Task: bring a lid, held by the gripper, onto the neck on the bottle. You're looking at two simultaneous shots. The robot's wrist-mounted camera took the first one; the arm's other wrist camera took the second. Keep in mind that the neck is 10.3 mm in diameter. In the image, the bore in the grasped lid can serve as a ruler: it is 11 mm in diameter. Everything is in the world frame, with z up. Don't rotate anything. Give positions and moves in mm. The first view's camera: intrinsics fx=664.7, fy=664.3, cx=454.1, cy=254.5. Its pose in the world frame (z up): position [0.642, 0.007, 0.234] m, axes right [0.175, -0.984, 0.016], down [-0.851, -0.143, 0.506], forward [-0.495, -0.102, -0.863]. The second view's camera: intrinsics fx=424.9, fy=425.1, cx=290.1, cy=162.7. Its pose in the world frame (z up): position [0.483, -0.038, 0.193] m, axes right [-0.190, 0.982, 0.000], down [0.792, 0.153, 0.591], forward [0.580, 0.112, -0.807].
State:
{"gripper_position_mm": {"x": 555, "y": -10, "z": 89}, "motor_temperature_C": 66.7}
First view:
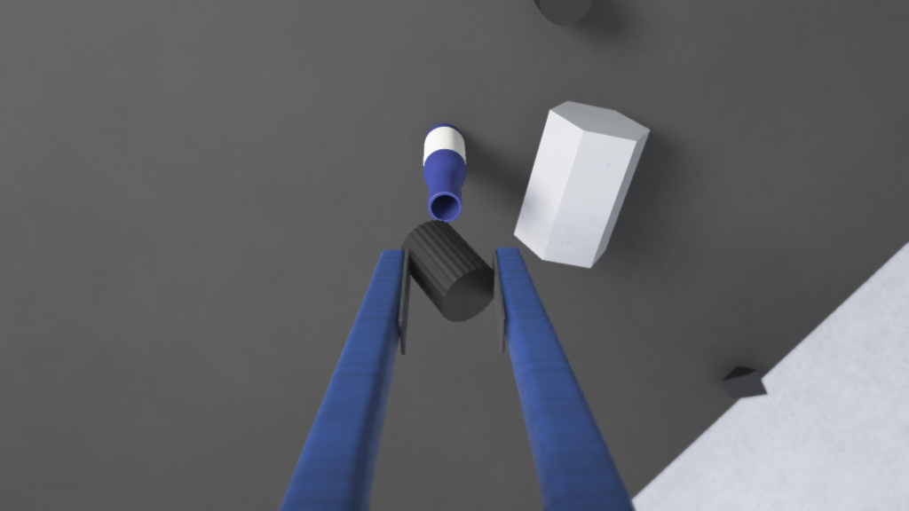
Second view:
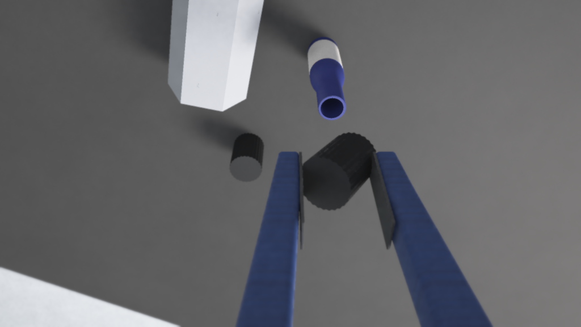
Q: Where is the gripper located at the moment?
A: {"x": 555, "y": -10, "z": 89}

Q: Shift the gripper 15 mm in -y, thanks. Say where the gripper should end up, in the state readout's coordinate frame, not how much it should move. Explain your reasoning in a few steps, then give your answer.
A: Now at {"x": 555, "y": -10, "z": 89}
Move by {"x": 0, "y": -15, "z": 0}
x: 555 + 0 = 555
y: -10 - 15 = -25
z: 89 + 0 = 89
=> {"x": 555, "y": -25, "z": 89}
